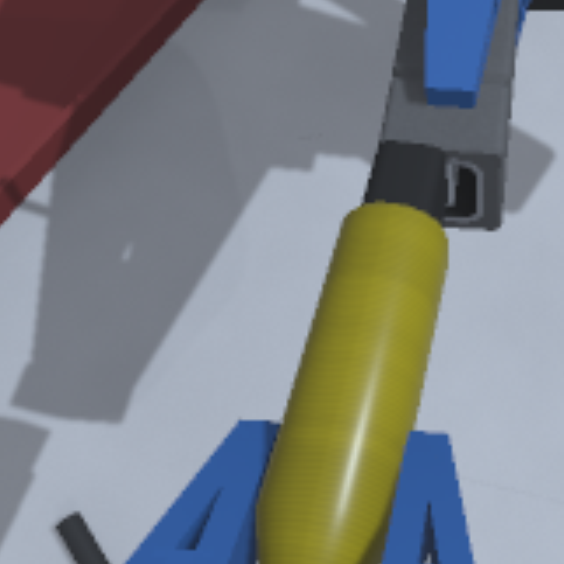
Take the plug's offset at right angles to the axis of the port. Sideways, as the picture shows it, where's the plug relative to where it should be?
Too far left
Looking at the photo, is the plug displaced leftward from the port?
Yes
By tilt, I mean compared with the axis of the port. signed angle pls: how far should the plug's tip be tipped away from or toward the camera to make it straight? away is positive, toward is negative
-2.2°
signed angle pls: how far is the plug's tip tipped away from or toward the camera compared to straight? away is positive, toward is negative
+2.2°
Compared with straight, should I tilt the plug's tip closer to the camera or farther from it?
Closer to the camera.
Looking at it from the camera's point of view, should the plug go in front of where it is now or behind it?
behind
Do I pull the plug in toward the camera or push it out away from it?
Push it out away from the camera, 8.5 mm.
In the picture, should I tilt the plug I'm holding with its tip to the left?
Yes
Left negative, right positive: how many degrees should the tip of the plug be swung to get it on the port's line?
-4.3°
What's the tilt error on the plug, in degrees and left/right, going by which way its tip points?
4.3° right
